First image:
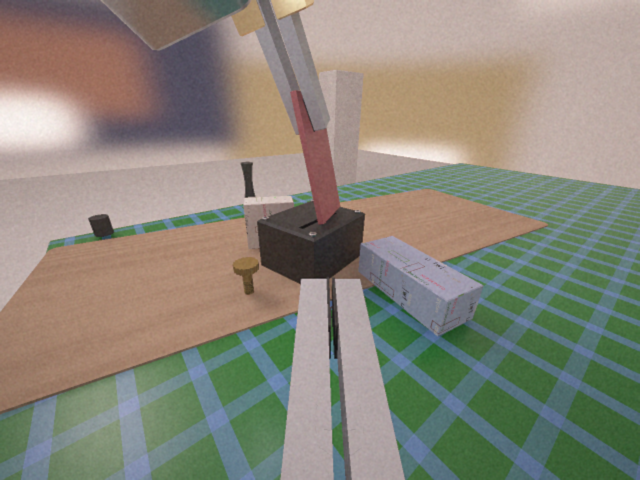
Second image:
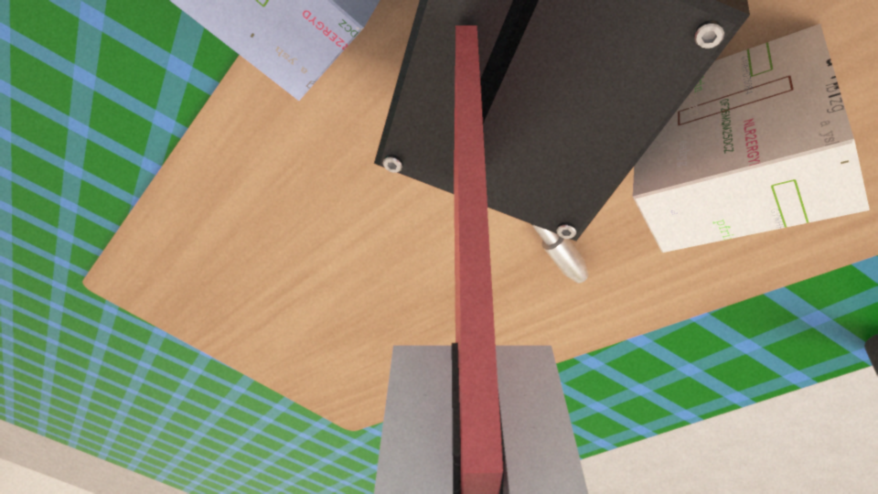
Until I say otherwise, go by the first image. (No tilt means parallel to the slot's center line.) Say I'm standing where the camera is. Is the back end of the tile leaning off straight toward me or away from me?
Away
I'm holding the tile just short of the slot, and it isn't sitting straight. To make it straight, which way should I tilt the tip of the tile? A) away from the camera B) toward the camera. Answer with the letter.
A
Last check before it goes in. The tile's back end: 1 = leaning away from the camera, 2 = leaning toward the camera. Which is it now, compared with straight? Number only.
1
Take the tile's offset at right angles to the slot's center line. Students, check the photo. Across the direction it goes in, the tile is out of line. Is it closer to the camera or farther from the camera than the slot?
Farther
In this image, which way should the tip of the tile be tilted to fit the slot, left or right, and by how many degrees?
Left, 12 degrees
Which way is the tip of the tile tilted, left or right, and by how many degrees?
Right, 12 degrees
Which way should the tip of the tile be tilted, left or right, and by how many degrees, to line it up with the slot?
Left, 12 degrees
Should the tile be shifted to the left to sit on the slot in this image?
Yes
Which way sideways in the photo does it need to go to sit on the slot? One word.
left
